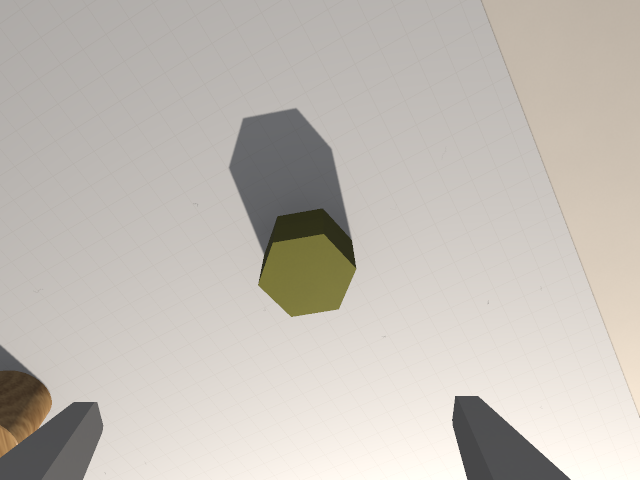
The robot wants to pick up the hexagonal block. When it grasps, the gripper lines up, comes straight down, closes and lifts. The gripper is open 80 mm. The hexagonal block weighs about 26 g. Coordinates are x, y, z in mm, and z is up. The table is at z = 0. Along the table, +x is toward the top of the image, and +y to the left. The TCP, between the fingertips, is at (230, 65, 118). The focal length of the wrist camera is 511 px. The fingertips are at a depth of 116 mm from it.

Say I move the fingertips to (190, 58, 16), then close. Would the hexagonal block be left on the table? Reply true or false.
true

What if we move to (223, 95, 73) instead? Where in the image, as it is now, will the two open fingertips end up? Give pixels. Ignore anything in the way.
(62, 325) and (319, 321)

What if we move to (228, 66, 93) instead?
(130, 351) and (424, 347)

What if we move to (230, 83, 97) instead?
(60, 356) and (364, 352)

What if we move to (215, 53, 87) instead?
(190, 375) and (462, 371)

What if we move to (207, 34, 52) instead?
(266, 328) and (486, 325)

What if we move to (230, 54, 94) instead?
(175, 348) and (472, 343)
